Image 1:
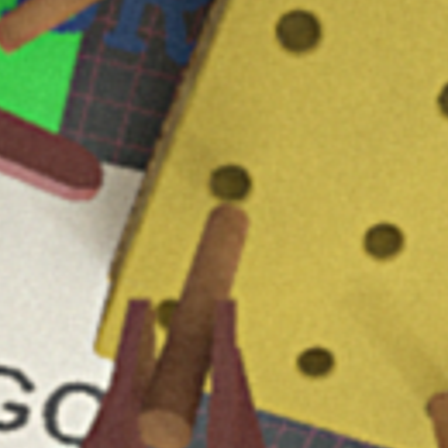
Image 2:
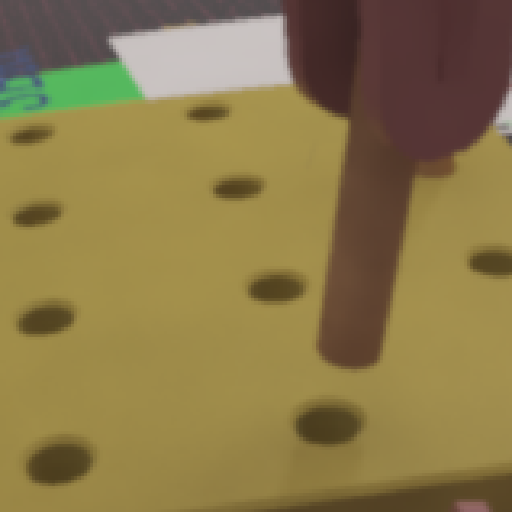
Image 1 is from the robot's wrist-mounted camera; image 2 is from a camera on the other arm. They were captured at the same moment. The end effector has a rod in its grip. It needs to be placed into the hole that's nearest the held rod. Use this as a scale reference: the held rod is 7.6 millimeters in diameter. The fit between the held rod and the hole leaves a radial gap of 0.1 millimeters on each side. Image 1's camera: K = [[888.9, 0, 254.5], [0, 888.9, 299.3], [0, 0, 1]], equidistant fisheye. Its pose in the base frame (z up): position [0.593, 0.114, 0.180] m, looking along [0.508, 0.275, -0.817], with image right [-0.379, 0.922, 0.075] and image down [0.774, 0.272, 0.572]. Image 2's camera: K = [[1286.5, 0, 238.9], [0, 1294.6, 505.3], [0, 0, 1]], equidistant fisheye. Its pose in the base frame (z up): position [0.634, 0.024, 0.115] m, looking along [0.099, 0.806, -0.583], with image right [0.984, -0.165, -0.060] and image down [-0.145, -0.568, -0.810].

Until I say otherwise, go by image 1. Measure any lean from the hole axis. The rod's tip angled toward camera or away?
toward

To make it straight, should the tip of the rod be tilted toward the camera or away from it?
The tip should be tilted 4° away from the camera.

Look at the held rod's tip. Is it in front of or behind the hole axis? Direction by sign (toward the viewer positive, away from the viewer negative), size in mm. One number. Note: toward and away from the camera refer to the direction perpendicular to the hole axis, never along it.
-2.9

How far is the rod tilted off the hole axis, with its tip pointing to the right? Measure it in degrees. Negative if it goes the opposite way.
8

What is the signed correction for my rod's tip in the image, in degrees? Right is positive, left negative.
-8°

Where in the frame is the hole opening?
(229, 185)

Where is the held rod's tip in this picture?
(228, 222)

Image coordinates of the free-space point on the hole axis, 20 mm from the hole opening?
(226, 238)

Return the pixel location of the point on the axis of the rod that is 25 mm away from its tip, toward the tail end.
(201, 307)

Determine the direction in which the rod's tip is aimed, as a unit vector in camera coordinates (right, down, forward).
[0.14, -0.59, 0.79]

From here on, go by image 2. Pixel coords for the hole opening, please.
(327, 420)

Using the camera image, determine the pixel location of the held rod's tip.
(348, 348)

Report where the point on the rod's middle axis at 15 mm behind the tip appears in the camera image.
(367, 238)

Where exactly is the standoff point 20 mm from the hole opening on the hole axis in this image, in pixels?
(326, 270)

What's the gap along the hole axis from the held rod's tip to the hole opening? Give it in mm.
8.9 mm

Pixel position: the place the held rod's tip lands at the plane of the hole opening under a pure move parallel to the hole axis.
(348, 412)

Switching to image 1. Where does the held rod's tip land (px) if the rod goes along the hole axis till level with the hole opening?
(229, 199)
